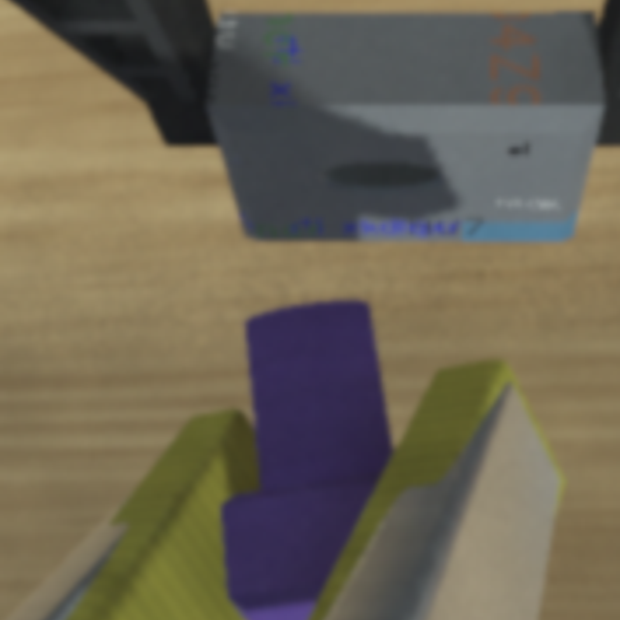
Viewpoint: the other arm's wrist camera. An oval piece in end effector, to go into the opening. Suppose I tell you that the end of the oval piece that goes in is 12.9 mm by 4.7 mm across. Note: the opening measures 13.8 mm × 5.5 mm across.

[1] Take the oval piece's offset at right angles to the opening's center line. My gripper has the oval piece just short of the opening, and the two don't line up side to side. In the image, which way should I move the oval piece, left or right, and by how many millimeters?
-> Right, 7.5 mm
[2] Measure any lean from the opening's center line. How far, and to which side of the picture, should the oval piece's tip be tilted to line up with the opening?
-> 10° to the right
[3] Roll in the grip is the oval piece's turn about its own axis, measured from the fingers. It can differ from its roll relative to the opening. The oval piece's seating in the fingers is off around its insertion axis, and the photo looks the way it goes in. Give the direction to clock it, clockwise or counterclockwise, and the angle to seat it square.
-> counterclockwise, 32°
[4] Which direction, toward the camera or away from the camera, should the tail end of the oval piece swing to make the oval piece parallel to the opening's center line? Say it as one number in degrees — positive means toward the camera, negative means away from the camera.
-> 0
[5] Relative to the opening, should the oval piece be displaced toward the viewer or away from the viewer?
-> Away from the viewer
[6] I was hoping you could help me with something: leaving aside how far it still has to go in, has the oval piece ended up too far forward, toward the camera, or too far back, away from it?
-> forward
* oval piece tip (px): x=307, y=313
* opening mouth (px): x=381, y=178
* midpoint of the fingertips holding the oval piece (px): x=366, y=447
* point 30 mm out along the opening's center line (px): x=375, y=411
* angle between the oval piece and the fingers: 39 degrees
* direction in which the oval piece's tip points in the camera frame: [-0.15, -0.88, 0.46]
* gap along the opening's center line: 23.3 mm
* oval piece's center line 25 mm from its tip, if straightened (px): x=291, y=559
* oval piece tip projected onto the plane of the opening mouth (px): x=319, y=129
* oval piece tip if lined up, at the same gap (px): x=376, y=354
